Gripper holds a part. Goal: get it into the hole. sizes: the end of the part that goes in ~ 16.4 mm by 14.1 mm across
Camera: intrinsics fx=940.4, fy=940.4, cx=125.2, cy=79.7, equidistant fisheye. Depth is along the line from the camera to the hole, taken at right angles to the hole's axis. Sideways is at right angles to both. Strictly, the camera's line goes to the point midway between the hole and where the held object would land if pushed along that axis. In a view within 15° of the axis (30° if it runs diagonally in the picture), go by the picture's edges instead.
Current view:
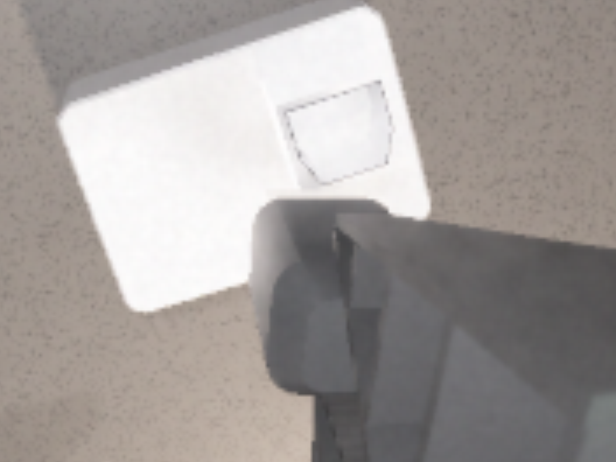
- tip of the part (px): (308, 228)
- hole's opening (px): (344, 135)
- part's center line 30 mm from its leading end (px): (337, 287)
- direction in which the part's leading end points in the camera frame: [0.05, -0.13, 0.99]
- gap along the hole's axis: 4.7 mm
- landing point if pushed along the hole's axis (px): (304, 218)
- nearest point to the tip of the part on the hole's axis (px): (350, 144)
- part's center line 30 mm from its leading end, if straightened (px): (343, 307)
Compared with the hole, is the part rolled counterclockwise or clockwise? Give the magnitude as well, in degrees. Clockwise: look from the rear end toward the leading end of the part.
clockwise, 20°
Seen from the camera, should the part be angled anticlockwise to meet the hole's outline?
Yes
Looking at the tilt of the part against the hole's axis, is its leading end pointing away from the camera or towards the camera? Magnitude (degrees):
away, 6°
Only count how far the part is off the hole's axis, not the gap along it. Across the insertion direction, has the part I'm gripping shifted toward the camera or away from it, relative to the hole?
It has shifted away from the camera.
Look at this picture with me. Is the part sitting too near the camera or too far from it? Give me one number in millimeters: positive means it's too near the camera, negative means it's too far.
-10.0 mm
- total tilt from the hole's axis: 6°
